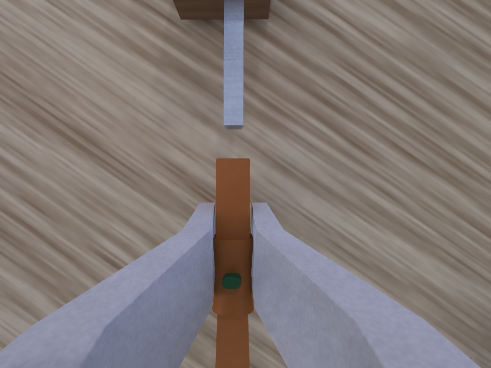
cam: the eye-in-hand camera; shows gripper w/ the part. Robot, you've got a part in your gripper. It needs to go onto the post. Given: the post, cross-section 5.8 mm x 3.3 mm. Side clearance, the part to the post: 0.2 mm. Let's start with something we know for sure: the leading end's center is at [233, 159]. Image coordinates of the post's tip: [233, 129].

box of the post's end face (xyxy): [226, 128, 240, 129]
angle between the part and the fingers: 74 degrees
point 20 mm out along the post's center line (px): [233, 195]
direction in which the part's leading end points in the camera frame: [0.00, -1.00, -0.01]
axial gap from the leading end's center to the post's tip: 9.1 mm
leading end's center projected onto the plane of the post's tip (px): [233, 128]
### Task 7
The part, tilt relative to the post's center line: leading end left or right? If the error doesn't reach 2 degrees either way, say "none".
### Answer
none
